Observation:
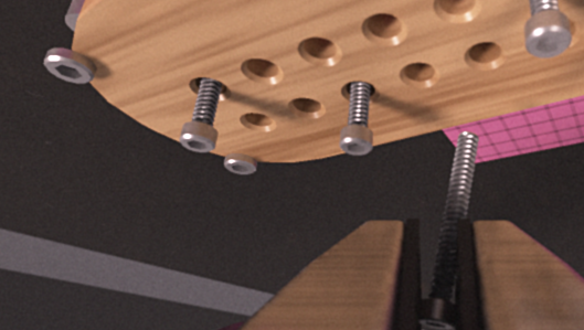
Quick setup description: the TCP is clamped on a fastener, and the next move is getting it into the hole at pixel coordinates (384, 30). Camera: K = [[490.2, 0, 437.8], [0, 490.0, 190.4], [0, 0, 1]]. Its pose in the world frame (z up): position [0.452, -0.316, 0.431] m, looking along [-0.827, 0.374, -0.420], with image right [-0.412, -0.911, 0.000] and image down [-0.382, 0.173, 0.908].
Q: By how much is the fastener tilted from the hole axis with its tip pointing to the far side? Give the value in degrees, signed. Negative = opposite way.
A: 0

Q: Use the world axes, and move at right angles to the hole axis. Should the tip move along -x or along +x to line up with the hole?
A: +x

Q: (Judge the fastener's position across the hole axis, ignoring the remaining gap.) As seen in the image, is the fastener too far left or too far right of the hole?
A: Too far right

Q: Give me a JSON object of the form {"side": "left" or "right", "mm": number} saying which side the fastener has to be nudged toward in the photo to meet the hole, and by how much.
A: {"side": "left", "mm": 11.2}

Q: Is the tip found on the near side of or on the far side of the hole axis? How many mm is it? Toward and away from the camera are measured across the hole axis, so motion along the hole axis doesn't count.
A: Far side, 10.7 mm

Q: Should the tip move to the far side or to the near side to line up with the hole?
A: Near side

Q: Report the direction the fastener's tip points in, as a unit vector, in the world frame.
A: [-0.08, -0.16, -0.98]

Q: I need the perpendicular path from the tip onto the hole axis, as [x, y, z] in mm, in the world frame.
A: [14.5, 5.4, 0.0]

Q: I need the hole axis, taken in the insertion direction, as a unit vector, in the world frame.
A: [0.00, 0.00, -1.00]
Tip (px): (468, 136)
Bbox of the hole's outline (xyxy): [367, 17, 402, 42]
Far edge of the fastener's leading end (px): (468, 142)
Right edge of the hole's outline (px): (402, 30)
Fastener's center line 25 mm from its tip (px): (436, 318)
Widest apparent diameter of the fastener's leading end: 21 px
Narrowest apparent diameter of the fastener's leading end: 11 px
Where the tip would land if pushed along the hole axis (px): (467, 84)
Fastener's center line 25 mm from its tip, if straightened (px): (474, 322)
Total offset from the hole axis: 15.5 mm
